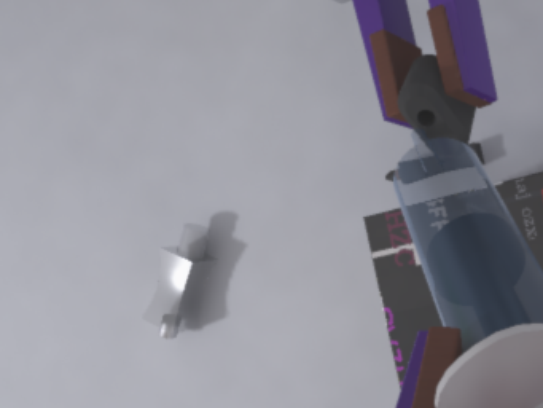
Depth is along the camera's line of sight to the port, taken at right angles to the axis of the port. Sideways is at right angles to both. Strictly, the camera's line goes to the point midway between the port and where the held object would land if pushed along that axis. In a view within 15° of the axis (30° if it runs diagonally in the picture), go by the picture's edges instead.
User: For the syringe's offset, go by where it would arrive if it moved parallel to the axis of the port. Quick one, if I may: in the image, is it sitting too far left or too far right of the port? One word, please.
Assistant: left

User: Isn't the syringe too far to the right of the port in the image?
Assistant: No

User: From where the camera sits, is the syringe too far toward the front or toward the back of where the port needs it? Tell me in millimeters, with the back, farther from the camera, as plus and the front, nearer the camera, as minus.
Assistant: +5.0 mm

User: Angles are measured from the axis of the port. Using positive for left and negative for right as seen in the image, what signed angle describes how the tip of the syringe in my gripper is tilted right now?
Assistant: 20°

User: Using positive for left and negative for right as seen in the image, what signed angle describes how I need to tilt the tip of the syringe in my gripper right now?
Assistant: -20°
